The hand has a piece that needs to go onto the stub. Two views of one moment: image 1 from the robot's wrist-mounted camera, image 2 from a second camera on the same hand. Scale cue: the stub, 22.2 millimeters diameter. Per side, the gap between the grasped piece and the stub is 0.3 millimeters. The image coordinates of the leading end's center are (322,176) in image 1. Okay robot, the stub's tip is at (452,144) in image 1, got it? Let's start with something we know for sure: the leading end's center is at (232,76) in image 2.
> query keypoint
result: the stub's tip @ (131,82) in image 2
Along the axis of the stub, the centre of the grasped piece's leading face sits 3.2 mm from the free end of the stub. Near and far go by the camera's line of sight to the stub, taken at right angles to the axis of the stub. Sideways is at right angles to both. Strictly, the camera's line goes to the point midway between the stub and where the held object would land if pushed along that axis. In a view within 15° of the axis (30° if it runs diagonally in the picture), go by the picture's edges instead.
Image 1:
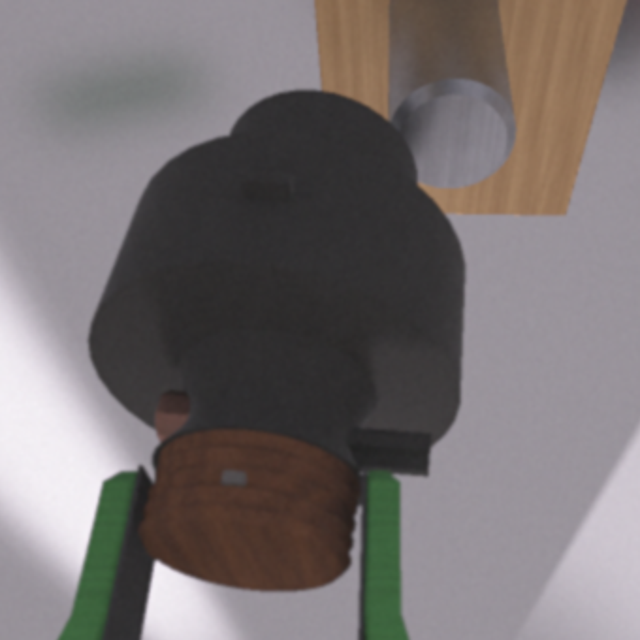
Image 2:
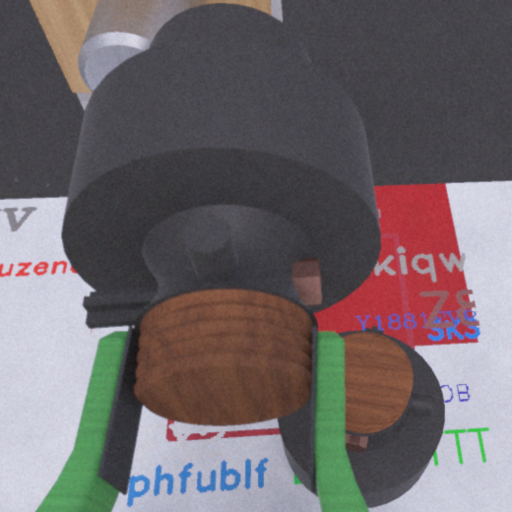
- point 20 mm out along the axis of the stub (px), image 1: (458,226)
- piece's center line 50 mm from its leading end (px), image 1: (273,419)
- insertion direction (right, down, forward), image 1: [-0.02, -0.85, 0.53]
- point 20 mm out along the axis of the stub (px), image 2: (113,150)
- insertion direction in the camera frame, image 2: [-0.02, -0.85, 0.52]
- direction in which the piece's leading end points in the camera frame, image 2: [-0.10, -0.85, 0.52]
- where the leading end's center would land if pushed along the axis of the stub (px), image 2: (233,66)
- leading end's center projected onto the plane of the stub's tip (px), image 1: (323,163)
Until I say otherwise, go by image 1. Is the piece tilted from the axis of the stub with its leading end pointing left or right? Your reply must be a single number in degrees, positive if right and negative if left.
4.8
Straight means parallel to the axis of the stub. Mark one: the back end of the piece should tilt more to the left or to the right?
right
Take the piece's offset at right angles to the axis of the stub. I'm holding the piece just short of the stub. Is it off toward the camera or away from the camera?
It's off away from the camera.
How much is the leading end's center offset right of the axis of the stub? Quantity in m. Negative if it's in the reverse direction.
-0.022
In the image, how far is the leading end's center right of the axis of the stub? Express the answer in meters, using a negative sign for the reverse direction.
-0.022
